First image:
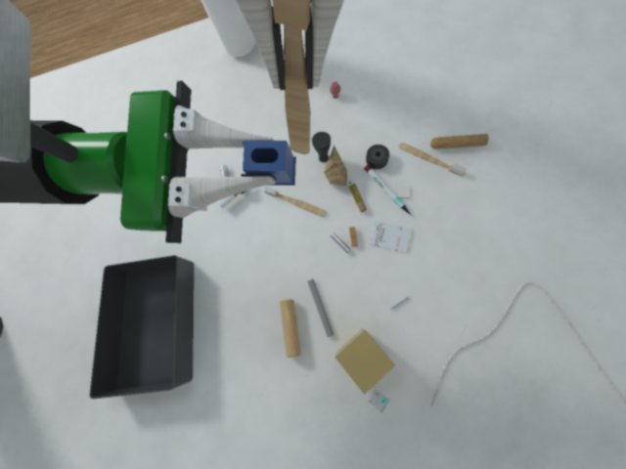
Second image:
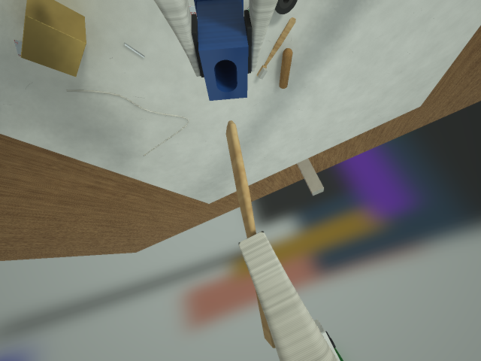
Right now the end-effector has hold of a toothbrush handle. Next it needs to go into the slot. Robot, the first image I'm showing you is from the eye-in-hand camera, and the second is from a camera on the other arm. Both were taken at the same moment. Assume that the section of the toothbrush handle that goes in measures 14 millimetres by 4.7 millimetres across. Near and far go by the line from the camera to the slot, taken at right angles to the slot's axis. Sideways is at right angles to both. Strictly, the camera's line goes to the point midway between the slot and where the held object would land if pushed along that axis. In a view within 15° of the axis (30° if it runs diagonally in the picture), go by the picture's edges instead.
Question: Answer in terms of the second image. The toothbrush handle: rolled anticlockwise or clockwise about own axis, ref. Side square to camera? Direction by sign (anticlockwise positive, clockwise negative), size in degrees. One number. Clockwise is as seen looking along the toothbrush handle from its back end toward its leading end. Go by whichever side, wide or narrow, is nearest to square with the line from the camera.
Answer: -17
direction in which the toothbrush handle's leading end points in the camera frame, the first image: [-0.02, 0.15, 0.99]
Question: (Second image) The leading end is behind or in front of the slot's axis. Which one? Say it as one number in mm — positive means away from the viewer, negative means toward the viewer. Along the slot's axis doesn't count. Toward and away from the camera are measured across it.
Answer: +27.8
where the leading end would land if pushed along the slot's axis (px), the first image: [301, 156]
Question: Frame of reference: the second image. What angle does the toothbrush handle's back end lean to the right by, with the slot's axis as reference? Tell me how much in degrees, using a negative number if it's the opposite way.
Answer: +5
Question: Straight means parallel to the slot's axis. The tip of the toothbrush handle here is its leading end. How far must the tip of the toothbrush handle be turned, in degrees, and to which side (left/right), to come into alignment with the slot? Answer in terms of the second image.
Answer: 5 degrees, right
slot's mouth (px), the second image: [226, 77]
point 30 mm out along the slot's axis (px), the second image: [230, 124]
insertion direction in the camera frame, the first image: [0.08, 0.07, 0.99]
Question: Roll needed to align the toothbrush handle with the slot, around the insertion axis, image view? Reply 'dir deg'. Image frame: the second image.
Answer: ccw 14
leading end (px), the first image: [300, 151]
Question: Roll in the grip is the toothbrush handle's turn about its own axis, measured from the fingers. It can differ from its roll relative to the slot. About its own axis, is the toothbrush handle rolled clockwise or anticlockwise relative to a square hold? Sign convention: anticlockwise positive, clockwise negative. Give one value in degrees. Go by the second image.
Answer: -20
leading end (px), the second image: [229, 124]
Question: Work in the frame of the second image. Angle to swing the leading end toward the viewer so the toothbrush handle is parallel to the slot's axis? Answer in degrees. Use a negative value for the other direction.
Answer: -6
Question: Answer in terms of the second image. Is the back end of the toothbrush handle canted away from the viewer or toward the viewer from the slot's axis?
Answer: away
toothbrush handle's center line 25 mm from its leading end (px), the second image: [236, 160]
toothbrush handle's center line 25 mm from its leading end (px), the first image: [299, 133]
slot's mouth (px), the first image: [264, 155]
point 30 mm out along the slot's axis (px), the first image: [251, 138]
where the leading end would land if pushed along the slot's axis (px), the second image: [228, 112]
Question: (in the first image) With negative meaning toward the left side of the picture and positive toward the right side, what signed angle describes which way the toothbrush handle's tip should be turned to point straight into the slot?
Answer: +8°
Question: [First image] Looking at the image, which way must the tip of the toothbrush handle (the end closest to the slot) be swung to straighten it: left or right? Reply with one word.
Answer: right
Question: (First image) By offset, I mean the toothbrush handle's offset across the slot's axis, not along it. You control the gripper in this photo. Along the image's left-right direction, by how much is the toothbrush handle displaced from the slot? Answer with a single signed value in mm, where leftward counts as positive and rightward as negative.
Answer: -23.6 mm
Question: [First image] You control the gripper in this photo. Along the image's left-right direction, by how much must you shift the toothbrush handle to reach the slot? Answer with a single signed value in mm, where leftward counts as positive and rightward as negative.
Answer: +23.6 mm
